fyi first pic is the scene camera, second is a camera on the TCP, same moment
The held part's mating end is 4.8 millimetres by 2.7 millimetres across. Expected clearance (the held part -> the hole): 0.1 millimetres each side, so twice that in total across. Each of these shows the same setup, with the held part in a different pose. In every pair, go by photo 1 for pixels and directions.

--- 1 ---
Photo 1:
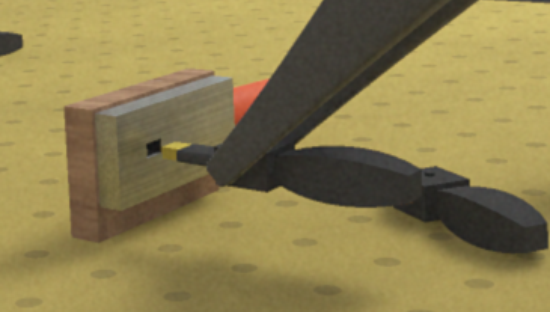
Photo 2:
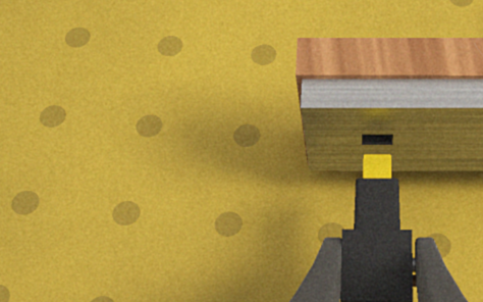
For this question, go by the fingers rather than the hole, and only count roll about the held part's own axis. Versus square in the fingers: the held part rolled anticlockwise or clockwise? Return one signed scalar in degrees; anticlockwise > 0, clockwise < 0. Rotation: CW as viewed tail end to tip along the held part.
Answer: 0
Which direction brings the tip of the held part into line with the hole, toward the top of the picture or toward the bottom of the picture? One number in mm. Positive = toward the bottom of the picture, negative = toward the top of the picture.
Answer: 0.0
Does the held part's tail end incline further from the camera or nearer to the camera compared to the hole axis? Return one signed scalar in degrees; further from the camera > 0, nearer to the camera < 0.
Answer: 0
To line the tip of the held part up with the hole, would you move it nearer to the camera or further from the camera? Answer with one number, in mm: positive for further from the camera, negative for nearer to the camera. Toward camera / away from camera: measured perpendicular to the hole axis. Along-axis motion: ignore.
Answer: 0.0
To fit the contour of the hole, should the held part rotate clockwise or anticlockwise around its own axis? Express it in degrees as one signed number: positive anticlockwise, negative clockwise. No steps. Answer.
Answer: 0
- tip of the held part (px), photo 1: x=168, y=150
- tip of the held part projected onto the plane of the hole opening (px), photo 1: x=154, y=148
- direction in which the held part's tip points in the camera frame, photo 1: [-0.76, -0.05, 0.65]

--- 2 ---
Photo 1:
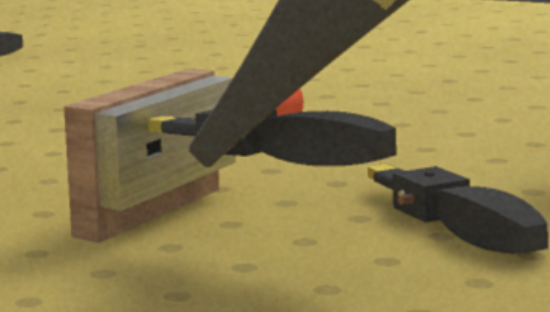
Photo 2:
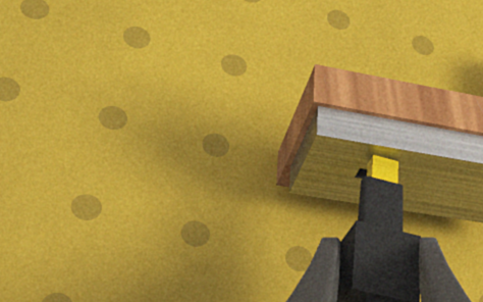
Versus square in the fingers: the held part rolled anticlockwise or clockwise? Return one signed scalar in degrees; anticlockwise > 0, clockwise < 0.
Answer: -22
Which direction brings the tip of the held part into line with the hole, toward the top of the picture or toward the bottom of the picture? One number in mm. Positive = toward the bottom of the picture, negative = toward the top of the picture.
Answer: 5.3
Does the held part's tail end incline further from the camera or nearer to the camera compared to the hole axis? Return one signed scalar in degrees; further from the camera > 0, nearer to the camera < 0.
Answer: -4
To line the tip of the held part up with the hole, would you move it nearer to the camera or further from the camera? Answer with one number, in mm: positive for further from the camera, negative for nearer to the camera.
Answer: 1.3
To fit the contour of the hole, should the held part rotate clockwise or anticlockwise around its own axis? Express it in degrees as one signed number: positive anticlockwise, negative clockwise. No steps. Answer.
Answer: 4
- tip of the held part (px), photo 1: x=155, y=123
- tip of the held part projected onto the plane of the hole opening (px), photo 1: x=153, y=123
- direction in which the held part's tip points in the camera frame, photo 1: [-0.71, -0.01, 0.70]
